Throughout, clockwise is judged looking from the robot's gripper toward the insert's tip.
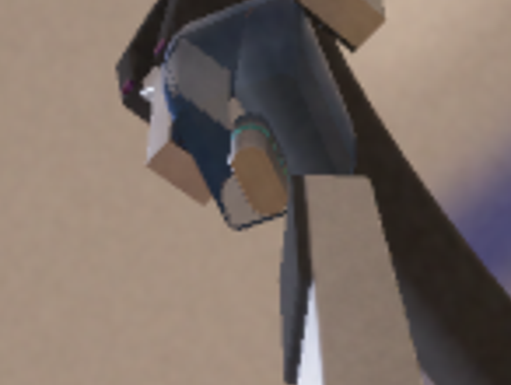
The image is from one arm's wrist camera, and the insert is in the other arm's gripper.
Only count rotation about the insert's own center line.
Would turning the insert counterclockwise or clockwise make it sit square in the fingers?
clockwise

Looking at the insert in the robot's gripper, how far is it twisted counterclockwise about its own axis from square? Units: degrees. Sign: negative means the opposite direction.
26.5

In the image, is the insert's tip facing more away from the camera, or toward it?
toward
